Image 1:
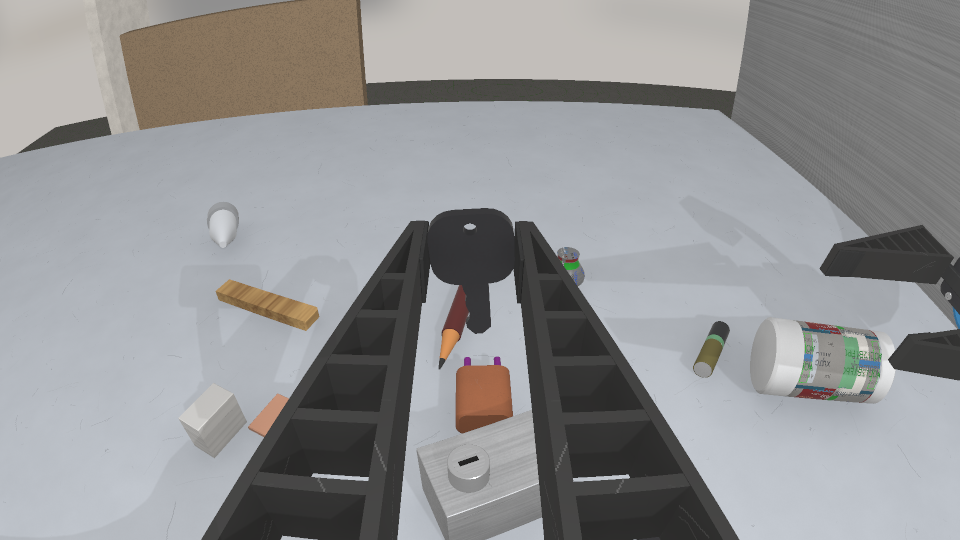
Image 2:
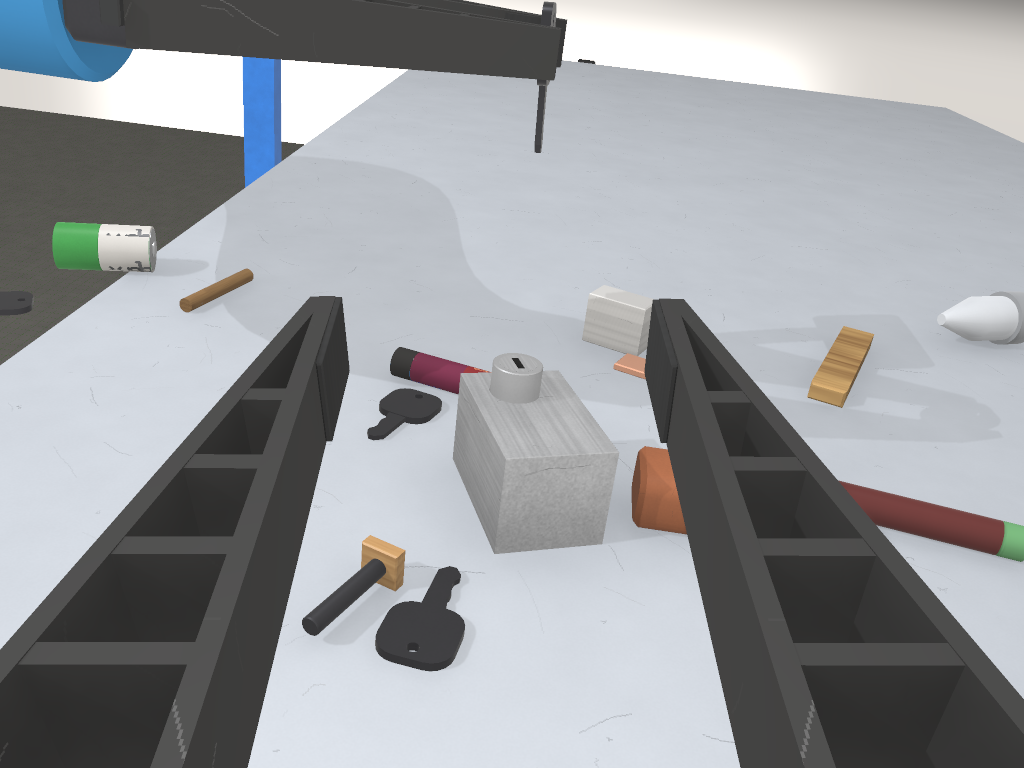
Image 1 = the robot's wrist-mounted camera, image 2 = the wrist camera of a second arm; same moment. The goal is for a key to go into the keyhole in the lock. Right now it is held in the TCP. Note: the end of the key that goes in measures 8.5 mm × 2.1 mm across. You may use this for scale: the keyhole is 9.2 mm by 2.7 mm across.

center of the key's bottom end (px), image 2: [537, 152]
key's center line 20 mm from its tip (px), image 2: [543, 89]
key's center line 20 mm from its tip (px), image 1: [474, 285]
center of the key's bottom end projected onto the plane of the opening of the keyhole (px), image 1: [478, 464]
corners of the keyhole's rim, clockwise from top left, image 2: [511, 358], [518, 357], [525, 368], [518, 368]
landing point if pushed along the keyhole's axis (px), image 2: [511, 367]
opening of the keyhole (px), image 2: [518, 363]
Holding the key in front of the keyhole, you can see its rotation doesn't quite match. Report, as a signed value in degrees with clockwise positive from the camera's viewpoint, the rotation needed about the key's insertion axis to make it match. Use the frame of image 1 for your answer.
-23 degrees
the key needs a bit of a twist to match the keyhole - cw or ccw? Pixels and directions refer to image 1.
ccw
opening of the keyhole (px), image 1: [468, 461]
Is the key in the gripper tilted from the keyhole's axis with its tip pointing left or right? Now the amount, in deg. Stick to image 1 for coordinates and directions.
3° right
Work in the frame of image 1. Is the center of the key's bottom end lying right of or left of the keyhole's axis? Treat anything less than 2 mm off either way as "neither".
right
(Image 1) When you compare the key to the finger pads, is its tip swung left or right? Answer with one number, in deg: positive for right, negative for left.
+4
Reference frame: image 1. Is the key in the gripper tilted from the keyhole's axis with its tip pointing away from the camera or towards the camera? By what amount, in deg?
2° away
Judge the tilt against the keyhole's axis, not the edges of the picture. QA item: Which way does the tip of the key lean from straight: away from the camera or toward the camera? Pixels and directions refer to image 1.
The tip leans 2° away from the camera.
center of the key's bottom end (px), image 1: [478, 331]
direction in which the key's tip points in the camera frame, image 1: [0.06, 0.79, 0.61]
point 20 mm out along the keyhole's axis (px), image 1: [467, 434]
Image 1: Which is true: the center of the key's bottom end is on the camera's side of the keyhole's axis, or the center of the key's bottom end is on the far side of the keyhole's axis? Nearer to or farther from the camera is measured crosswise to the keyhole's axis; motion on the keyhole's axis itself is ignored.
camera's side
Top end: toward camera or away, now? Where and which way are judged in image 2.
away
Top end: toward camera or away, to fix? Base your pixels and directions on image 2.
toward
